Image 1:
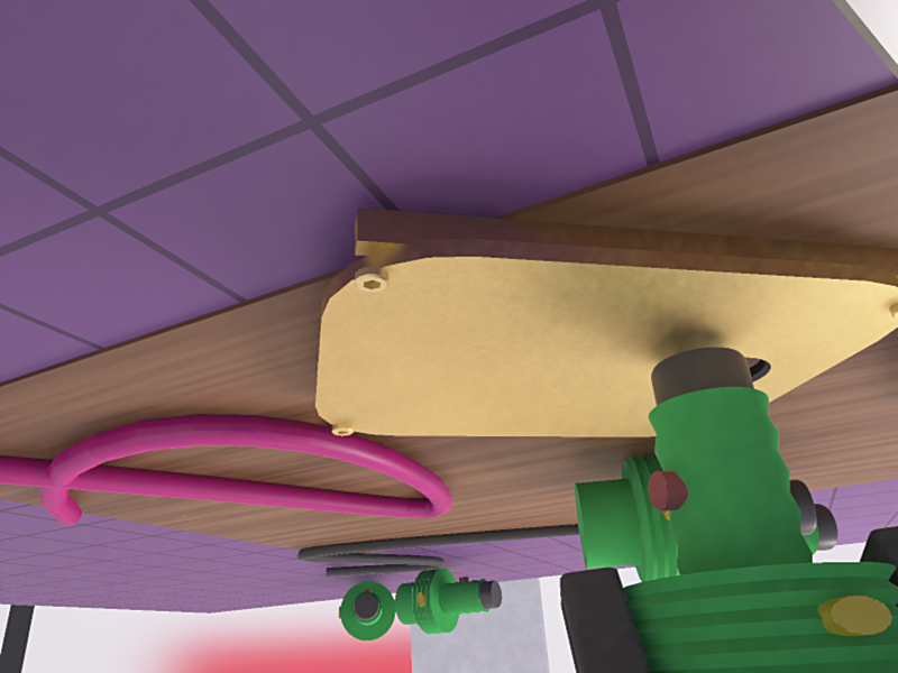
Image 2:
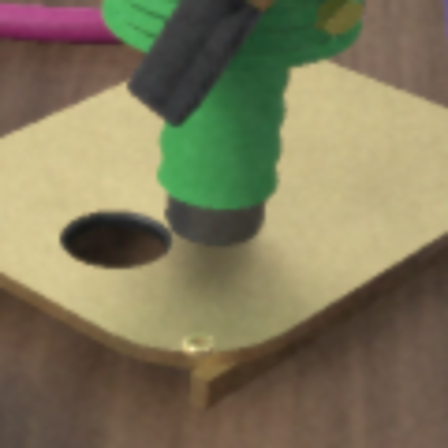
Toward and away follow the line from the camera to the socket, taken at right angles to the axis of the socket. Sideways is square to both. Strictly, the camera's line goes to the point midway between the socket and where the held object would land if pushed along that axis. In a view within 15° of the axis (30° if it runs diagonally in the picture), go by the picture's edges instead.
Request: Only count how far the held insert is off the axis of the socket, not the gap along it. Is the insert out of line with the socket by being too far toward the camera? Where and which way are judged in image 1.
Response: Yes
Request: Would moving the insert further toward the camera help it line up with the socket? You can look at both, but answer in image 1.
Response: No
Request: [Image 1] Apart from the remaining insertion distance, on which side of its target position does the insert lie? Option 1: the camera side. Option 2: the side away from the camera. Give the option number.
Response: 1
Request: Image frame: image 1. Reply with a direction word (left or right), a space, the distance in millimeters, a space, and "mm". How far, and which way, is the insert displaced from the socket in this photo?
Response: left 3.2 mm
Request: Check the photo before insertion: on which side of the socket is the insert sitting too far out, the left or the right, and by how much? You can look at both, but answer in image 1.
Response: The left, 3.2 mm
